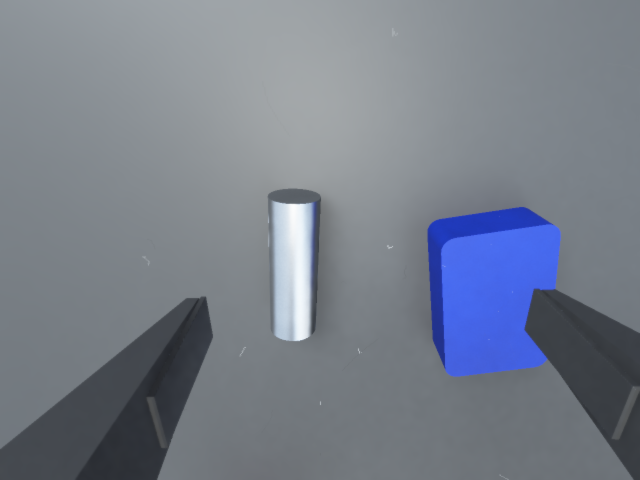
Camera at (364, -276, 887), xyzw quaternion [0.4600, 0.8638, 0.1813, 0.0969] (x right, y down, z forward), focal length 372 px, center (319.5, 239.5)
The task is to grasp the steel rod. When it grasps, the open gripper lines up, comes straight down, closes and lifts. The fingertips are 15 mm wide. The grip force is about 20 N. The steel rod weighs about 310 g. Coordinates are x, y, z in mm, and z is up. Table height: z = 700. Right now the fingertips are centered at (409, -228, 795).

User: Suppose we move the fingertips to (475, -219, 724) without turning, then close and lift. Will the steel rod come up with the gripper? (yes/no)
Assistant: no

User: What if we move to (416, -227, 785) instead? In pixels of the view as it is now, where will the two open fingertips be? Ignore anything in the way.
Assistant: (210, 315) and (497, 308)

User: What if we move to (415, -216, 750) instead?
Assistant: (258, 277) and (481, 272)
